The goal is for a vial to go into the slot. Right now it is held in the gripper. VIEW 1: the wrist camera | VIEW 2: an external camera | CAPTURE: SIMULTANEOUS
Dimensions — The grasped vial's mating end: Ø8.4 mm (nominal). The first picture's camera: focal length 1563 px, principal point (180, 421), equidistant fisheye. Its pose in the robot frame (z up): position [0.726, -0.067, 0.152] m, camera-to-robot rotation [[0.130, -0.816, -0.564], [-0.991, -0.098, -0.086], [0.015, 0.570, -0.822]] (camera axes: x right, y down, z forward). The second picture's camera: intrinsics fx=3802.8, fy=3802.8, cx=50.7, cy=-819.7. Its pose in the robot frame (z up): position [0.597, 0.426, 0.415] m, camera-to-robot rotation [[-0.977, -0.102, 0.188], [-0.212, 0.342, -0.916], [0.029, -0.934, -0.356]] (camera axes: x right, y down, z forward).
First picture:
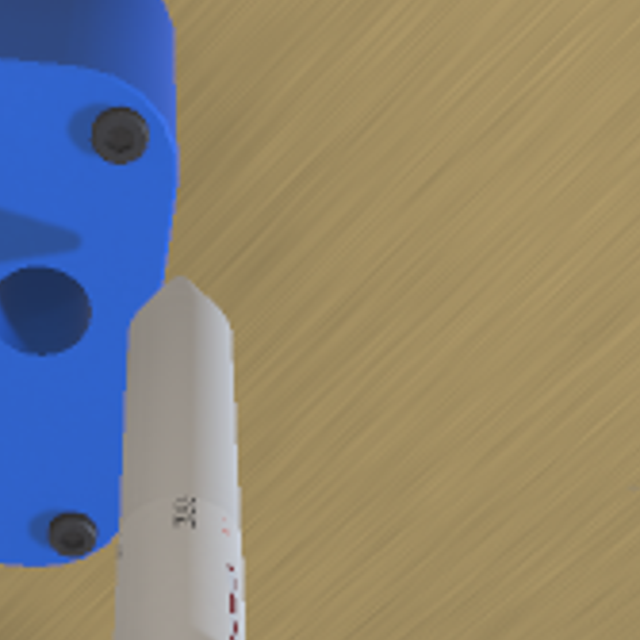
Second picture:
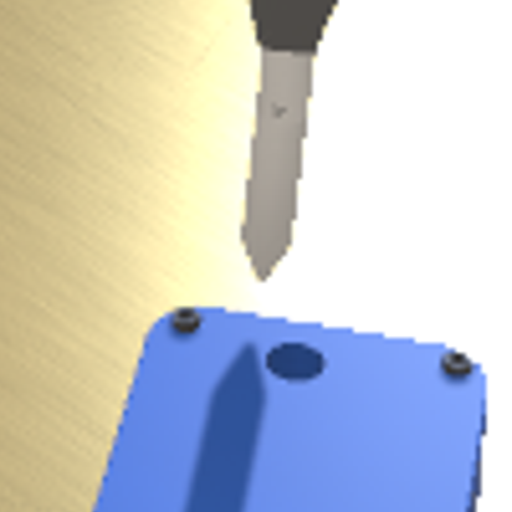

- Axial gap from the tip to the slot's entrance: 6.1 mm
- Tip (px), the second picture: (261, 277)
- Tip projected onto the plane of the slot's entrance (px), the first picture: (178, 252)
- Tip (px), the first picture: (179, 286)
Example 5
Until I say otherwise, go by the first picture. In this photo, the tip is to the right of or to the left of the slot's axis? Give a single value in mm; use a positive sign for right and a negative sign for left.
12.2
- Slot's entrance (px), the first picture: (39, 311)
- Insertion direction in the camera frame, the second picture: [-0.03, 0.93, 0.36]
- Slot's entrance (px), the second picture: (295, 362)
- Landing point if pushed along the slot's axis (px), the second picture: (259, 308)
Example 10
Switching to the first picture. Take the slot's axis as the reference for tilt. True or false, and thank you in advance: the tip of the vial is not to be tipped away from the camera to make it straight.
False
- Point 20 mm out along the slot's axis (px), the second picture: (301, 255)
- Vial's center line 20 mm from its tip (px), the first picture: (179, 432)
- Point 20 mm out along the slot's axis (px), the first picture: (24, 439)
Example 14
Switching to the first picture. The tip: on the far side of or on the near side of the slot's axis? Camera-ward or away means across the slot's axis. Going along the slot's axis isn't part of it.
Near side
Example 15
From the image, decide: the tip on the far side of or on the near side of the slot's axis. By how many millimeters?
6.8 mm to the near side
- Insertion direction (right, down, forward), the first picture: [-0.01, -0.57, 0.82]
